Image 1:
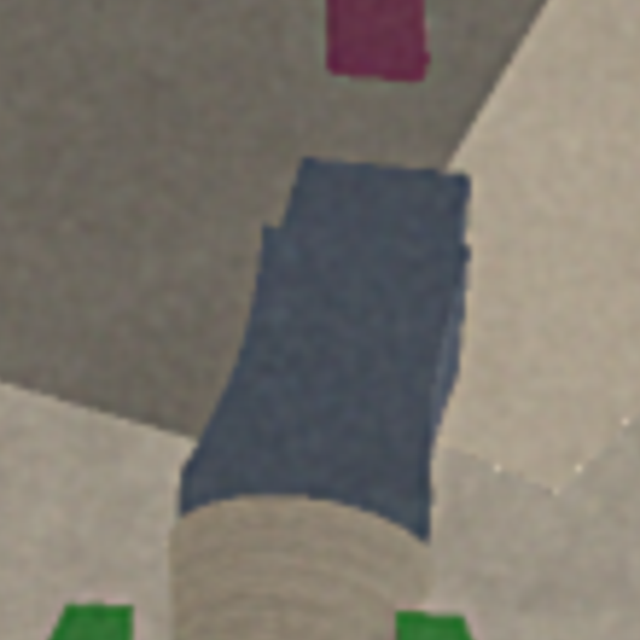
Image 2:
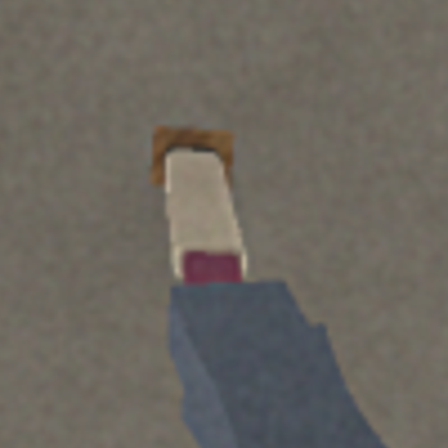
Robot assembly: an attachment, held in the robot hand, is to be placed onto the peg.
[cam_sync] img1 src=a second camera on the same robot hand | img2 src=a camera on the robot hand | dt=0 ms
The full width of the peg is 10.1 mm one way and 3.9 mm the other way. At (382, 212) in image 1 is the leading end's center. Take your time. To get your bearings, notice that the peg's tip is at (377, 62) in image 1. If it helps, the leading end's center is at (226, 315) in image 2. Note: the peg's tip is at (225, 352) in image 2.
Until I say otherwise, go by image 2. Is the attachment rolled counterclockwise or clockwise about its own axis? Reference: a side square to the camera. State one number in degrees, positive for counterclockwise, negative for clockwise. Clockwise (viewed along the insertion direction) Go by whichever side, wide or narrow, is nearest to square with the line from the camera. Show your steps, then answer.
Across its leading end, its midline runs from (168, 318) to (284, 313)
Square to the camera, that would run from (173, 340) to (280, 290)
So it's rolled about 25° clockwise
=> -25
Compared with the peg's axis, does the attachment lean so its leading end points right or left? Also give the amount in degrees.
Left, 6°
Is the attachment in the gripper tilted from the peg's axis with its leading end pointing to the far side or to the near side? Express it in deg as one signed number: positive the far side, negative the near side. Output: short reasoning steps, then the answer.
If it were straight, the attachment would be seen about 15° from end-on
It's seen about 26° from end-on
Its tail end leans 26 - 15 = 11° to the far side, so its leading end points to the near side
=> -11
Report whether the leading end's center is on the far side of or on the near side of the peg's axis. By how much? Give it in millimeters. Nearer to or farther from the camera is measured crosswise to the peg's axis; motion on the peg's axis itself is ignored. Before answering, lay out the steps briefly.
Image 2: leading end at (226, 315), peg at (225, 352)
Image 1: leading end at (382, 212), peg at (377, 62)
Let g be the gap along the axis, d the offset away from image 2's camera, and s the offset to the right in image 2
s ≈ 1.1 mm
In image 2 it looks -5.1 mm out along the axis: 0.28 g + 0.96 d - 0.01 s = -5.1
In image 1 it looks 14.4 mm out along the axis: 0.51 g - 0.86 d + 0.07 s = 14.4
Solving: g = 12.8 mm, d = -9.0 mm
=> Near side, 9.0 mm
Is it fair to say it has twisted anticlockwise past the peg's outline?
Yes
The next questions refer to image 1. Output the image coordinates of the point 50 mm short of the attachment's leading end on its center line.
(318, 484)
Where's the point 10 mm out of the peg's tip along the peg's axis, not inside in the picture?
(381, 116)
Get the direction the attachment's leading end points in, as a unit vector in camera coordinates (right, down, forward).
[0.13, -0.47, 0.87]
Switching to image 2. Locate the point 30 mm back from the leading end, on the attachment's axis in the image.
(270, 410)
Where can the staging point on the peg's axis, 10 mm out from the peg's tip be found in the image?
(228, 371)
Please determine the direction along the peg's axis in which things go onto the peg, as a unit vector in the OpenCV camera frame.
[0.00, -0.35, 0.94]
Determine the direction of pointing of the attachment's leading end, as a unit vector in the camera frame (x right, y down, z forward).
[-0.14, -0.48, 0.86]
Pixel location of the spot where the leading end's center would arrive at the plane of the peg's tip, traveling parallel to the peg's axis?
(222, 293)
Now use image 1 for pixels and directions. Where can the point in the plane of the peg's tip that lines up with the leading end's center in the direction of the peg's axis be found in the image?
(378, 140)
